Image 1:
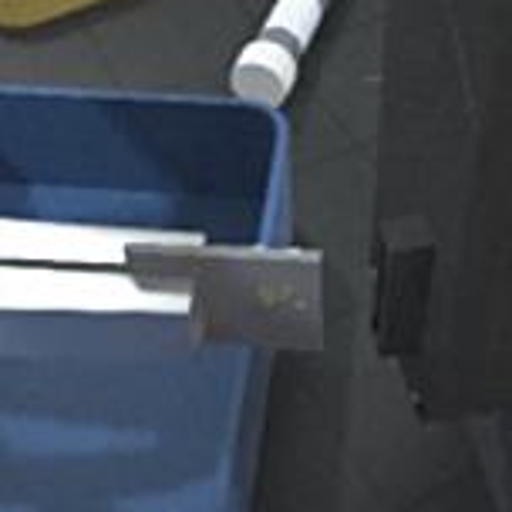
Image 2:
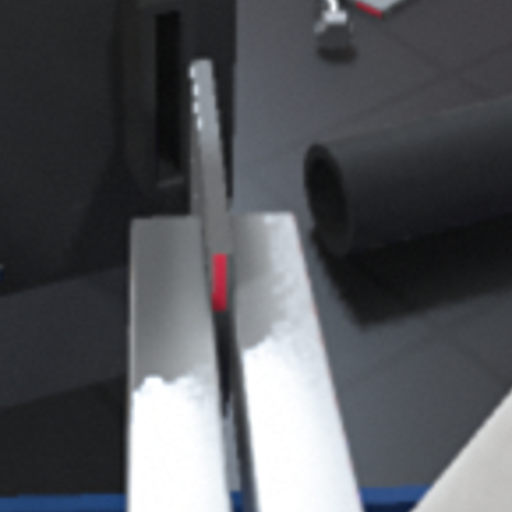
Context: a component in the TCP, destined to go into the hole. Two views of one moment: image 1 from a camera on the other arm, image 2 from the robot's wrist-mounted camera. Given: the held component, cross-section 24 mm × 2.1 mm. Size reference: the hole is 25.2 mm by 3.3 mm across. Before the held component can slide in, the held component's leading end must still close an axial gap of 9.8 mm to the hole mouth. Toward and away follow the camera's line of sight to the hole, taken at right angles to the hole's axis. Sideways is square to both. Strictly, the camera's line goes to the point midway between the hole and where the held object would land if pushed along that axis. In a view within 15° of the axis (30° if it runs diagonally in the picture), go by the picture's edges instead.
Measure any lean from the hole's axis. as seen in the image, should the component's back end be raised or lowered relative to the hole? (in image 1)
it should be lowered.

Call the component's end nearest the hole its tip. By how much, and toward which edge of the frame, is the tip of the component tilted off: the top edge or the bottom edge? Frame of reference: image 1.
13° toward the bottom edge

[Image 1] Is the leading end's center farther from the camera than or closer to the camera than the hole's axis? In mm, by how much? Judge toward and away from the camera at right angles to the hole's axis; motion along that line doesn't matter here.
0 mm

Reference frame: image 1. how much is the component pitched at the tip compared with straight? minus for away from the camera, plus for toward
+12°

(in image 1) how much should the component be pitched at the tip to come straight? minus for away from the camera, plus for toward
-12°
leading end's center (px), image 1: [322, 303]
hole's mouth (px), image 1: [379, 294]
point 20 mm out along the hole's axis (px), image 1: [262, 315]
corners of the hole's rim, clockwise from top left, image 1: [380, 236], [385, 251], [378, 346], [373, 331]
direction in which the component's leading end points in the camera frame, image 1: [0.99, 0.05, -0.09]
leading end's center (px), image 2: [200, 144]
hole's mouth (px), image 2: [169, 102]
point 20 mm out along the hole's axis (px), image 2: [231, 199]
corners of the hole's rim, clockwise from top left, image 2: [155, 17], [181, 11], [182, 179], [158, 184]
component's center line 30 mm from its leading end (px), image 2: [218, 326]
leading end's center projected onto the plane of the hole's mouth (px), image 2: [171, 99]
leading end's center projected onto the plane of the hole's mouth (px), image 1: [379, 293]
